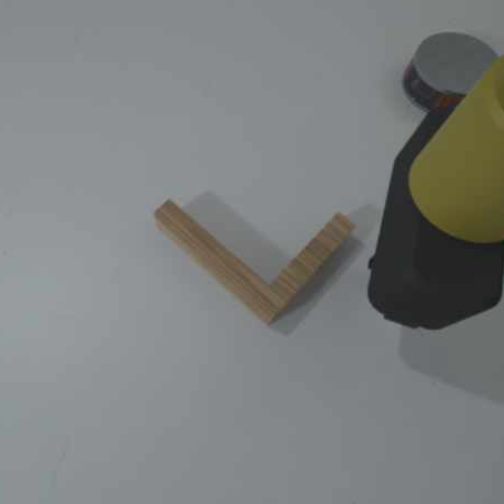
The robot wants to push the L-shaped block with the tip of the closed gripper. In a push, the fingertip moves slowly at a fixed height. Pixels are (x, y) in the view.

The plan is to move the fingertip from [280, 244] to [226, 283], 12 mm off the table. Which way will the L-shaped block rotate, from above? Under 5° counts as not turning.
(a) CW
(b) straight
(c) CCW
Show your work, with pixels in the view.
In the view, it goes mostly left.
The center of mass is at [254, 261].
The push's line passes through the center of mass.
Pushing left, through the center of mass, slides it with almost no turn.
Answer: b
